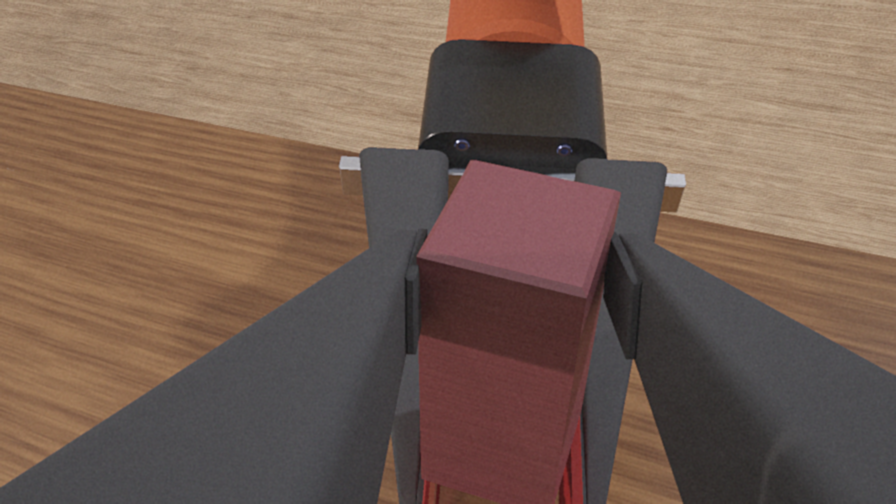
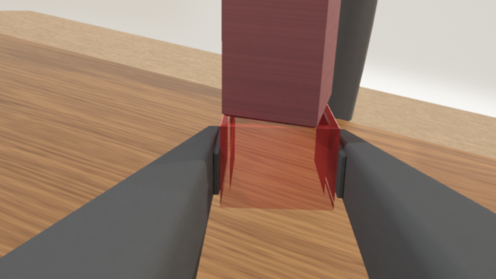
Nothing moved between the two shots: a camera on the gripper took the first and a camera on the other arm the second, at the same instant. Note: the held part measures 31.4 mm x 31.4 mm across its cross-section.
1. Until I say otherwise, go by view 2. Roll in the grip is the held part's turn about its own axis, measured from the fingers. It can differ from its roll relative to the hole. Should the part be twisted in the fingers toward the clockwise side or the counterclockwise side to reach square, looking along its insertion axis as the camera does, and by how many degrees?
the counterclockwise side, 17 degrees
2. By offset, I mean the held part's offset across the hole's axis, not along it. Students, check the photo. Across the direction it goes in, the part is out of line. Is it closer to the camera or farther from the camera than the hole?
Closer
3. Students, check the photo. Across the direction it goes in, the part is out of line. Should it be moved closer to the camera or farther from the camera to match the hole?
Farther
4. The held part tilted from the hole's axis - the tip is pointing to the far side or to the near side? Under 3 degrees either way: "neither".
Far side
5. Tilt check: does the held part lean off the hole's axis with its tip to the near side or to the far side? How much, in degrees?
7 degrees to the far side
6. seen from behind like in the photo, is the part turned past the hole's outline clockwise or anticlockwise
clockwise
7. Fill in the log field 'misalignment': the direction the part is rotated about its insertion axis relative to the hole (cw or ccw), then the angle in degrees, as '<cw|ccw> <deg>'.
cw 15
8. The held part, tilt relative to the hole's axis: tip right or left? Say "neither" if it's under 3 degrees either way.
neither
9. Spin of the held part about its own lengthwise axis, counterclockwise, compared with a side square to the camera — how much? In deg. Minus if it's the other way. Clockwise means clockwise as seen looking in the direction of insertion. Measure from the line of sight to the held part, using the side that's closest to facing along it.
-13
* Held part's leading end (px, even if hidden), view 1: (503, 448)
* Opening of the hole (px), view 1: (504, 463)
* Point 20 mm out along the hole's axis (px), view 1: (509, 421)
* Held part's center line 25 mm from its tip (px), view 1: (509, 383)
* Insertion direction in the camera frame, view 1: [-0.01, 0.66, 0.75]
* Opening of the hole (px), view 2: (278, 110)
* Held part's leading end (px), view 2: (279, 106)
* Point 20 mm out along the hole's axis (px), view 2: (280, 54)
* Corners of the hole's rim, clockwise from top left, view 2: (235, 98), (318, 100), (329, 124), (230, 122)
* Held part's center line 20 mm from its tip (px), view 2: (282, 49)
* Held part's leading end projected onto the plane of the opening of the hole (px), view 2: (279, 112)
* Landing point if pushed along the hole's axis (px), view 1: (502, 452)
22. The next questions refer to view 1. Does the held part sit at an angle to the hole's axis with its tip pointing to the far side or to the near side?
Near side
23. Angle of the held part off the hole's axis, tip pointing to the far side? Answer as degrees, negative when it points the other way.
-6
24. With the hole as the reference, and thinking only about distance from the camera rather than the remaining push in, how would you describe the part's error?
Further from the camera than the target
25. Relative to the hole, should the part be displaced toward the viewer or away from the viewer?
Toward the viewer
